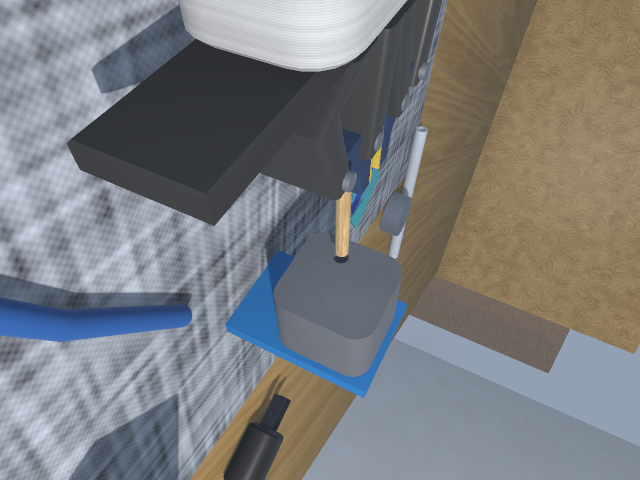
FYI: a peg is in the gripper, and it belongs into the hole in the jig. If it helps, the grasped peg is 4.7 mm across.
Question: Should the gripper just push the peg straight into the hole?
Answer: Yes. It's lined up and straight, so push it straight in.

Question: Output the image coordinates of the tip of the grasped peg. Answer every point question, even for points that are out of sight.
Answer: (341, 251)

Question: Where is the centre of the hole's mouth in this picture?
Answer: (341, 257)

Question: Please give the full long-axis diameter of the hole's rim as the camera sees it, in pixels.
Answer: 14

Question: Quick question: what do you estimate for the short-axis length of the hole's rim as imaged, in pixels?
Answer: 11

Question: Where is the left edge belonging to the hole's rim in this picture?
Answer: (333, 256)

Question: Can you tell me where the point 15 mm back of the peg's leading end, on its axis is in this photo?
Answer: (342, 222)

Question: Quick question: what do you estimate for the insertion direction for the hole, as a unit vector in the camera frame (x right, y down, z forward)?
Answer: [0.01, 0.63, 0.78]

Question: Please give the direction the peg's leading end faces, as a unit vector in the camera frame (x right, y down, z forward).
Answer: [0.01, 0.63, 0.78]

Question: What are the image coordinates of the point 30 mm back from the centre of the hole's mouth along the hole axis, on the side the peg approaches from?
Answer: (343, 196)

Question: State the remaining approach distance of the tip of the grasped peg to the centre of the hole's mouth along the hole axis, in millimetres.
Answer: 3.2 mm

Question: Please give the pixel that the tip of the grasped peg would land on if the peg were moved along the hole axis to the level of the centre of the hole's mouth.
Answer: (341, 257)

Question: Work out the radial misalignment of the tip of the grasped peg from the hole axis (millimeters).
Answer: 0.1
